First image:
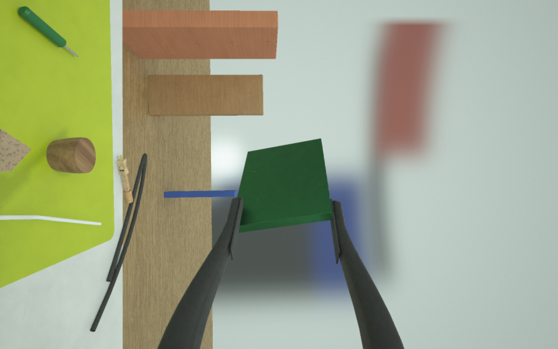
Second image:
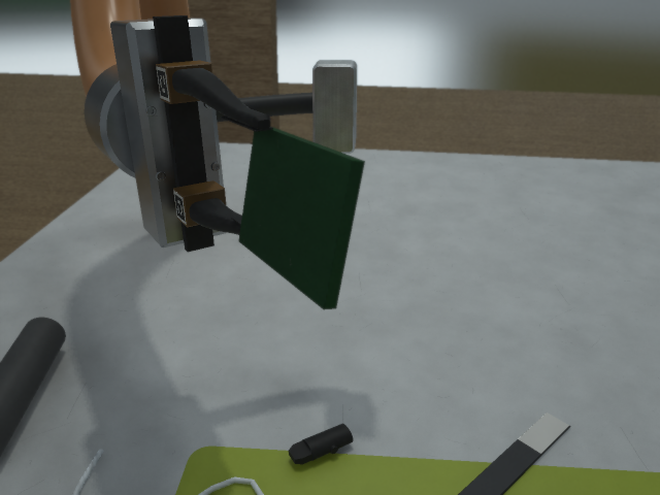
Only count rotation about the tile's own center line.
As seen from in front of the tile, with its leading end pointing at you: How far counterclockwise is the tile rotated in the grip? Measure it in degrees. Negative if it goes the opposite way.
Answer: -14

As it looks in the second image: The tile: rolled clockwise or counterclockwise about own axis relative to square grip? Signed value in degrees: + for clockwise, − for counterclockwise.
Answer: 14

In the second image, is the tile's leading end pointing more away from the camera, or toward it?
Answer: Toward

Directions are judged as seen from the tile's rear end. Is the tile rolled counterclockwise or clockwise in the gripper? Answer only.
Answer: Counterclockwise
